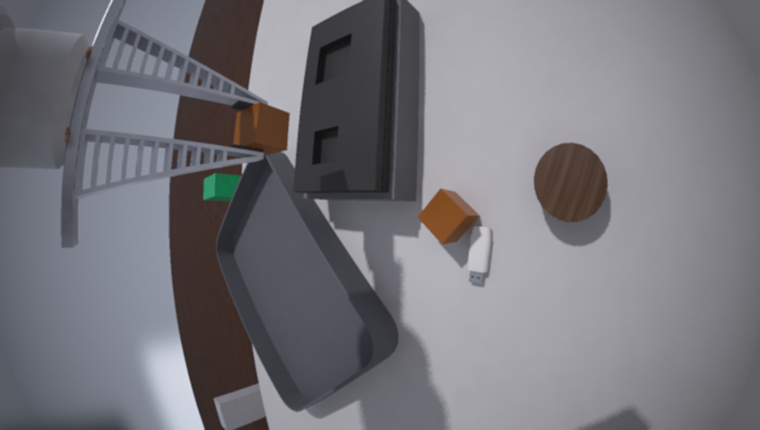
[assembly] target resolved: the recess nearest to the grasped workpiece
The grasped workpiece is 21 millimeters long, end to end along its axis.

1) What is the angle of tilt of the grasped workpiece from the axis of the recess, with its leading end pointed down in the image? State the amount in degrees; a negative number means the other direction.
3
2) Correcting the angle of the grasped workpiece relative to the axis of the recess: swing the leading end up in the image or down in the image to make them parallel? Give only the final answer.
Up
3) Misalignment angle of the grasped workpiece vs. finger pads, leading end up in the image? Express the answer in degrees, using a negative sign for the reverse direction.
0
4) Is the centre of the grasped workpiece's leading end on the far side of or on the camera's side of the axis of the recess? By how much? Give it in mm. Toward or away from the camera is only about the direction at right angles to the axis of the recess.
Camera's side, 2.4 mm
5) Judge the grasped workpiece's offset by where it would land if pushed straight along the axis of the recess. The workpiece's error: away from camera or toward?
Toward the camera.
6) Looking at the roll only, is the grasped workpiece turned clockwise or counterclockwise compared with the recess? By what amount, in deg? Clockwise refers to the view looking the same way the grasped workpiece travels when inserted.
Counterclockwise, 3°
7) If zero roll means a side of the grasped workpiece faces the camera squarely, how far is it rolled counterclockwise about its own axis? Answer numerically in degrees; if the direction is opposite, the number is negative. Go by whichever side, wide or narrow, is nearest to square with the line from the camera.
21
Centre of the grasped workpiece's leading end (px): (276, 135)
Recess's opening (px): (324, 145)
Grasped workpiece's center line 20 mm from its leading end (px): (247, 127)
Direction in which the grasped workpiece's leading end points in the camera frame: [0.49, 0.02, 0.87]
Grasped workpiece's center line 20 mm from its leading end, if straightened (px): (245, 128)
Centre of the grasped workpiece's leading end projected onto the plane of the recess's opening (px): (326, 146)
